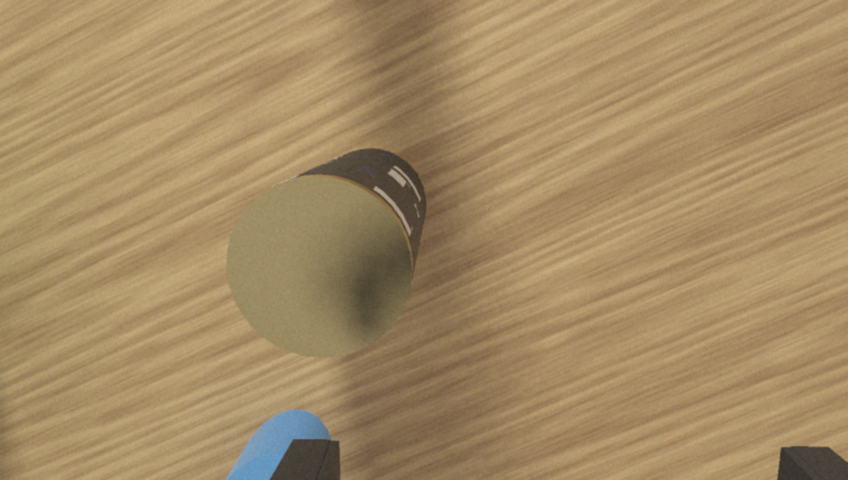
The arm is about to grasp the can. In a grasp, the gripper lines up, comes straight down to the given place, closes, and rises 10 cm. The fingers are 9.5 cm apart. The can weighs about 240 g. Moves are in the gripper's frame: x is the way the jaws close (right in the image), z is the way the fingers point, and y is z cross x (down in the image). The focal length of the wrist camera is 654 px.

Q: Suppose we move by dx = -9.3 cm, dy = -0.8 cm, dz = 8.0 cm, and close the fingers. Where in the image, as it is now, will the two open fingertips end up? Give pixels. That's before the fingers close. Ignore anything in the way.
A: [107, 316] and [383, 319]

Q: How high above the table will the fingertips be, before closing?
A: 10.2 cm

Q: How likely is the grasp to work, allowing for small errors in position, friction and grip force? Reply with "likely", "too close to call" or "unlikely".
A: unlikely

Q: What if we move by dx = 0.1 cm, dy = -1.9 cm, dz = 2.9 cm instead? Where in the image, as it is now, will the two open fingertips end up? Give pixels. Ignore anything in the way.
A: [360, 339] and [732, 342]

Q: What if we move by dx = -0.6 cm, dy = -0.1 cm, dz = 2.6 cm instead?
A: [332, 406] and [700, 411]

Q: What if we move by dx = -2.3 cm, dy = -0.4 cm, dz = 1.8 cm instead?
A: [258, 411] and [643, 416]

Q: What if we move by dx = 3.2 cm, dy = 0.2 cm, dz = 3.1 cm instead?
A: [479, 413] and [842, 418]

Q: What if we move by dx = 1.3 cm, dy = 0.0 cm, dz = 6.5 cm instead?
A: [413, 357] and [717, 360]
